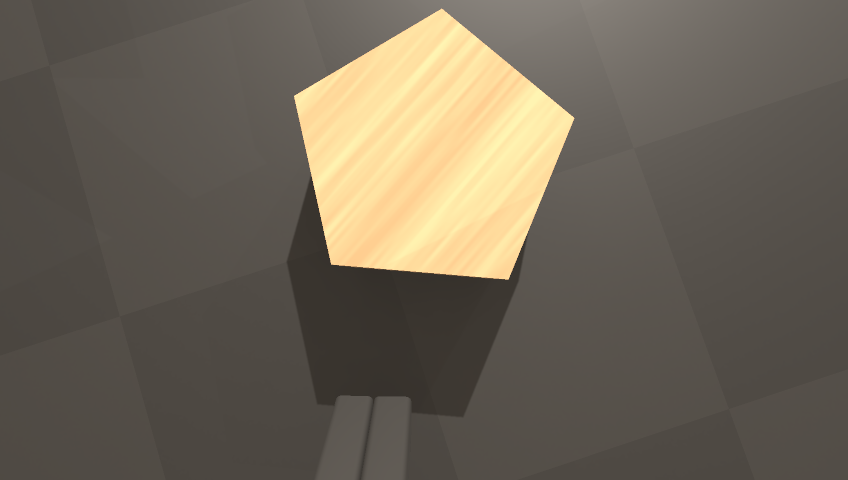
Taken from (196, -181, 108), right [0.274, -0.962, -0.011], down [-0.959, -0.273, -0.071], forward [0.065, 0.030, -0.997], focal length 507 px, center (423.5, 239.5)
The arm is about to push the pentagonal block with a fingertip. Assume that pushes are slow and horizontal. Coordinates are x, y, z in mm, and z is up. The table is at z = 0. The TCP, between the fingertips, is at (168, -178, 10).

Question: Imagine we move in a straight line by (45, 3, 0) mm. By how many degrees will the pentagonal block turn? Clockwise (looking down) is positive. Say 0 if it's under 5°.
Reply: 0

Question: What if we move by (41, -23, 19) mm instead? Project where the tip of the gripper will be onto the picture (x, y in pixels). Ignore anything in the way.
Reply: (579, 228)
